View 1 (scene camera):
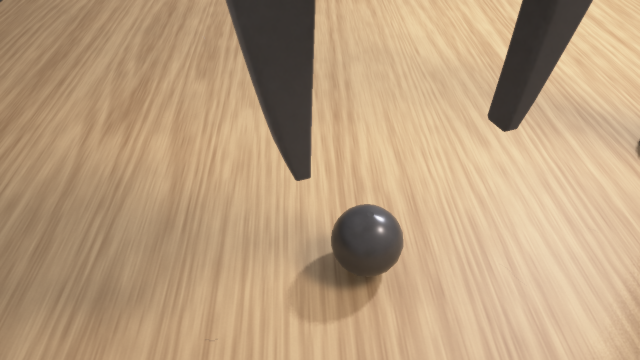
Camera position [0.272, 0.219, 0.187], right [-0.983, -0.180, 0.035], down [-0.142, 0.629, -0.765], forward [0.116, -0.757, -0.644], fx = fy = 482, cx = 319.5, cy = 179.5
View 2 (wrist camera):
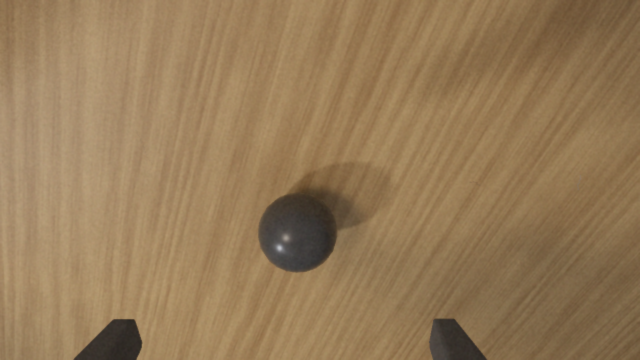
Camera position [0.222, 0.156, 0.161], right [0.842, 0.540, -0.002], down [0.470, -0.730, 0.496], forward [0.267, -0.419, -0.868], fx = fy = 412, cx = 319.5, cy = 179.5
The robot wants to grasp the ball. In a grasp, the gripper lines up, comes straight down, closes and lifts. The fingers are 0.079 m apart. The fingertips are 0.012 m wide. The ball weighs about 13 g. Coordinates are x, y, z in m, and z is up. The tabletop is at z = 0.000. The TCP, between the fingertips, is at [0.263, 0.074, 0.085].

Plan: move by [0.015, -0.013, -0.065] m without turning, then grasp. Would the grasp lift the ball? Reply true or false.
true
